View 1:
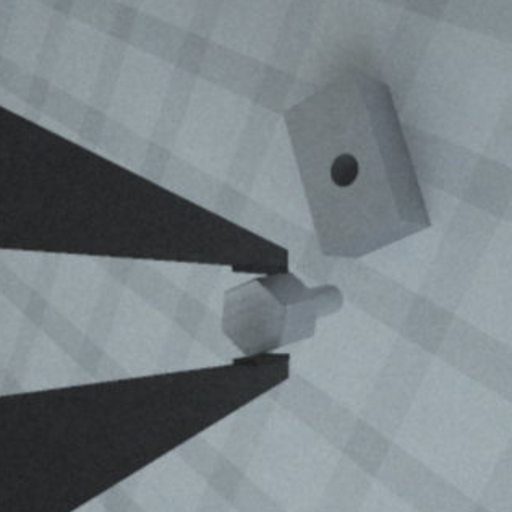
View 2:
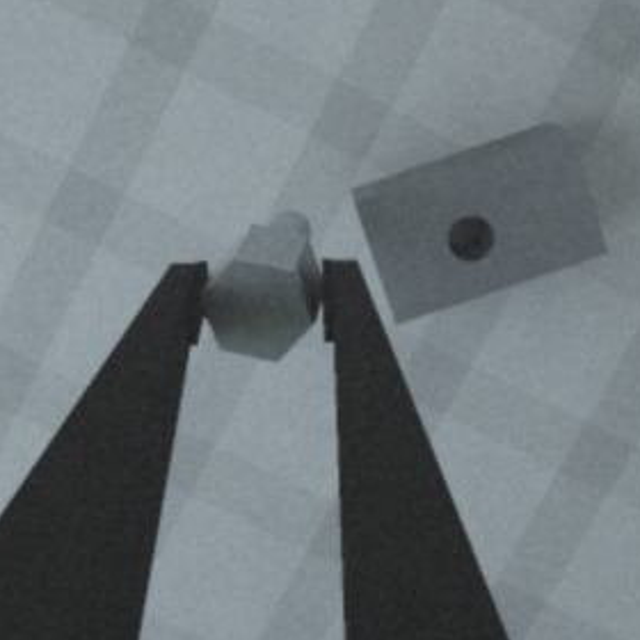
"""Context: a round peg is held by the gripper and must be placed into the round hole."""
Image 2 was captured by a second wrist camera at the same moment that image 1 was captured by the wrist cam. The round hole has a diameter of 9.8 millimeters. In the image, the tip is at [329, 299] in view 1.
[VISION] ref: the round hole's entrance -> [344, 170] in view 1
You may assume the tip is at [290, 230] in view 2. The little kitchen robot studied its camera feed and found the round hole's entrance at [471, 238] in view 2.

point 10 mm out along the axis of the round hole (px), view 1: [324, 164]
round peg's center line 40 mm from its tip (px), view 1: [254, 318]
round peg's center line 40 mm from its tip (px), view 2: [257, 308]
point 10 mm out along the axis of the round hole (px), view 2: [479, 248]
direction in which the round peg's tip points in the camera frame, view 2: [0.08, -0.27, 0.96]
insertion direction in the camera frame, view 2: [-0.03, -0.14, 0.99]
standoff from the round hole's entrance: 3.6 mm
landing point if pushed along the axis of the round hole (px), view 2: [290, 227]
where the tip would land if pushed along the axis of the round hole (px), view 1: [336, 299]
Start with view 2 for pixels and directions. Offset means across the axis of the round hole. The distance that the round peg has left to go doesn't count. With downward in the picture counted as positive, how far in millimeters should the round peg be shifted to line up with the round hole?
+2.6 mm
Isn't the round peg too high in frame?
Yes
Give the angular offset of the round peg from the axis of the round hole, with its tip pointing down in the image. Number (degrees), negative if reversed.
-7.6
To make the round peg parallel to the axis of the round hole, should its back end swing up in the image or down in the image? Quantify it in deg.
up, 7.6 degrees
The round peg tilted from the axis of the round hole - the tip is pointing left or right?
right
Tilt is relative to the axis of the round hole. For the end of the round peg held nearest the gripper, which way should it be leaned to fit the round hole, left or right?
right
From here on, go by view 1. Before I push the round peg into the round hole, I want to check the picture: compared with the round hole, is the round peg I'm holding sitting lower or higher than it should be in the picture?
lower
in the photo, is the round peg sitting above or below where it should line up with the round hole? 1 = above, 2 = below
2
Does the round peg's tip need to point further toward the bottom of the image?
Yes
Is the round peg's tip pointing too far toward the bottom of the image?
No
